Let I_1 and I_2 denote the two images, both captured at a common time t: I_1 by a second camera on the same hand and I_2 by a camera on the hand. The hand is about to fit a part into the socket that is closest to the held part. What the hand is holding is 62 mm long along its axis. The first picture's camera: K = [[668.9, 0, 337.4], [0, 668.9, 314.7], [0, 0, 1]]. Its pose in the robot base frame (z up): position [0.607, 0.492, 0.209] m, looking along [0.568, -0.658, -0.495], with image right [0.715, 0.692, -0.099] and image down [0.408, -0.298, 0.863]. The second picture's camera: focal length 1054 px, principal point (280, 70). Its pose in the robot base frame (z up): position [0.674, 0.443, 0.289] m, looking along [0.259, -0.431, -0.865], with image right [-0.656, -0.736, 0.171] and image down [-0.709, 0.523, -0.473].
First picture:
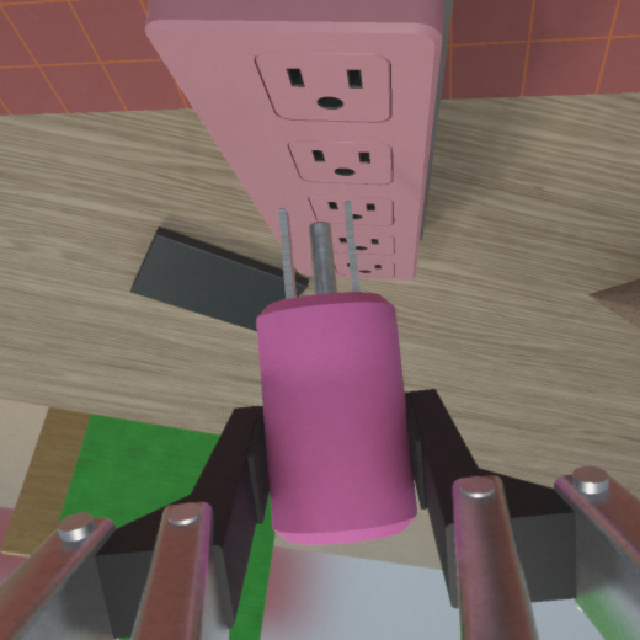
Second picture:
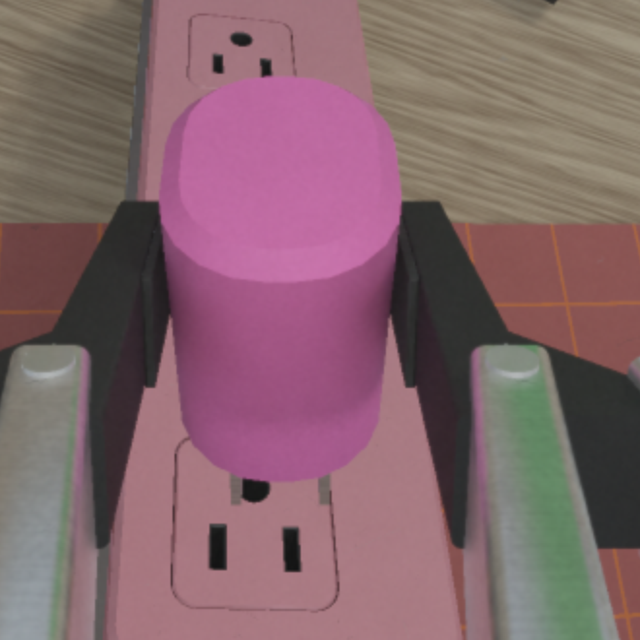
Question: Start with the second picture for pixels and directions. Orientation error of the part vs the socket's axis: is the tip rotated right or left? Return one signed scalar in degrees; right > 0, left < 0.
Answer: +9.5
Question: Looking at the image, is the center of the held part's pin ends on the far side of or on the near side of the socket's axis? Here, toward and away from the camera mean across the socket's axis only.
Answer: Near side
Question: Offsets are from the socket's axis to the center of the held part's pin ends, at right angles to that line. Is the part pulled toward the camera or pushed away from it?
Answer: pulled
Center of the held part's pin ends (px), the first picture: (317, 216)
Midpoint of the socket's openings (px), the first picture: (327, 90)
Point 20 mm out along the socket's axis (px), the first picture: (320, 176)
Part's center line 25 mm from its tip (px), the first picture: (328, 336)
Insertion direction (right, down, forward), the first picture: [0.07, -0.98, 0.16]
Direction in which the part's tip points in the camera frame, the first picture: [-0.09, -0.99, 0.14]
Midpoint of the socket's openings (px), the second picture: (254, 518)
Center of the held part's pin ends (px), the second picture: (280, 454)
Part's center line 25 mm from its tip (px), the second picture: (280, 354)
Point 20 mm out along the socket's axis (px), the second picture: (272, 458)
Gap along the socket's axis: 30.5 mm
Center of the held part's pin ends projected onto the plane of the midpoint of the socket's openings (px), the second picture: (250, 547)
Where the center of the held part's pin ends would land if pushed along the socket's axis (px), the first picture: (328, 78)
